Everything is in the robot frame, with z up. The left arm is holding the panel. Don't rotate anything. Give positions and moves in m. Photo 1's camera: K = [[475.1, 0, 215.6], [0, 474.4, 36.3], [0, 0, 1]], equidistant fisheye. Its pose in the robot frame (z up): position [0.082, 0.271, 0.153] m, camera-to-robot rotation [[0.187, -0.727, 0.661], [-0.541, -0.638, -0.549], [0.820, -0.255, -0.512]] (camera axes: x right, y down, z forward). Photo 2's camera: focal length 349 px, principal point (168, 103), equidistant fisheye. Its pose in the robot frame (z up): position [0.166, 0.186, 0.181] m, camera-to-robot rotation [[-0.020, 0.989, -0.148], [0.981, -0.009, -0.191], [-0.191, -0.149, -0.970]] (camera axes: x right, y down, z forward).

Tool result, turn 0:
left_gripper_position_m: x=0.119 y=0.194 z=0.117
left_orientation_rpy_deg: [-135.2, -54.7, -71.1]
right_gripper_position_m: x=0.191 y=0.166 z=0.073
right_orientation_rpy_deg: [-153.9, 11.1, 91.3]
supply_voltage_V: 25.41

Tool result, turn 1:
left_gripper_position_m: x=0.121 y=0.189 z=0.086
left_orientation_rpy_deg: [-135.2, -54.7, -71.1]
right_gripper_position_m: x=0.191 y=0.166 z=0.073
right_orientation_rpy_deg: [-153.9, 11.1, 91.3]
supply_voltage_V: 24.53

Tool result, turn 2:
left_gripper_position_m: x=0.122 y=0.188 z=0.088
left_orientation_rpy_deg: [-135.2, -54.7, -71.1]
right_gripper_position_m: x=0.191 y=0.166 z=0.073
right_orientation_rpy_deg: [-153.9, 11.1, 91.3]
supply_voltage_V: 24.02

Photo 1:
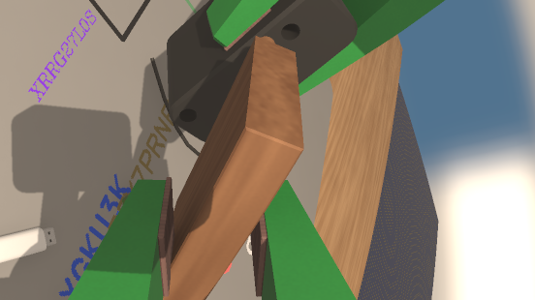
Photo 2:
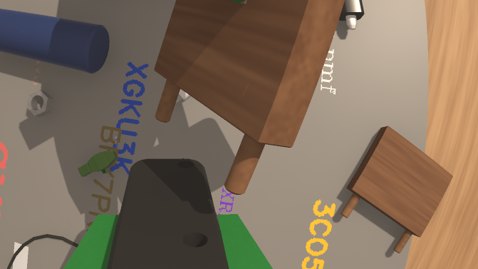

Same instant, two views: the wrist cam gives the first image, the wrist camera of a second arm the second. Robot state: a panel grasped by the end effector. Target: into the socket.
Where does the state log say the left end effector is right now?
x=0.122 y=0.188 z=0.088

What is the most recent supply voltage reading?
24.02 V
